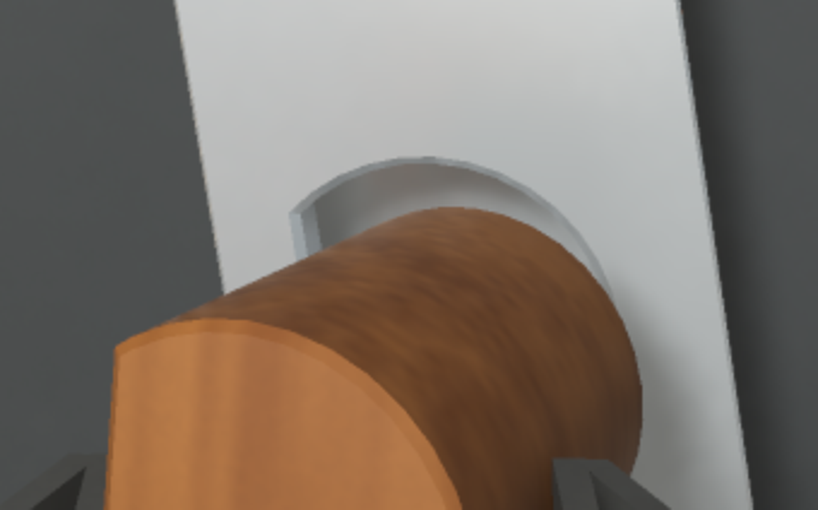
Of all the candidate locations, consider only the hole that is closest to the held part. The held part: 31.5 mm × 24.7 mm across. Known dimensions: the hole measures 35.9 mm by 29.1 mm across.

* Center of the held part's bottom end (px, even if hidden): (464, 389)
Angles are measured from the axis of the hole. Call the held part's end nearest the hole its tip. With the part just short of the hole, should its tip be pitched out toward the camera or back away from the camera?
Out toward the camera
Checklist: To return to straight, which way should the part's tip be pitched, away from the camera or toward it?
The tip should be pitched 8° toward the camera.
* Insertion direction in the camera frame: [0.16, -0.11, 0.98]
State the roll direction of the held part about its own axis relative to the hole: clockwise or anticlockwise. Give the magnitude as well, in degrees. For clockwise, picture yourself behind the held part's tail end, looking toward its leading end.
Clockwise, 10°
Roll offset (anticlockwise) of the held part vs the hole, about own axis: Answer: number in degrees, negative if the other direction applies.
-10
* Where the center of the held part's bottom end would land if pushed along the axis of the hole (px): (483, 292)
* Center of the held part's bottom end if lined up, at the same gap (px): (402, 443)
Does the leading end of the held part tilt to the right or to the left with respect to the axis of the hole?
Right
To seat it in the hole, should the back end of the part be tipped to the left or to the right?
right
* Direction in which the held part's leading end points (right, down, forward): [0.34, 0.07, 0.94]
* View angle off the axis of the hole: 24°
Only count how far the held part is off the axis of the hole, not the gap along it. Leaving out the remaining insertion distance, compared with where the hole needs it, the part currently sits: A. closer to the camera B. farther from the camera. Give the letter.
A
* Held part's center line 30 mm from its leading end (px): (347, 486)
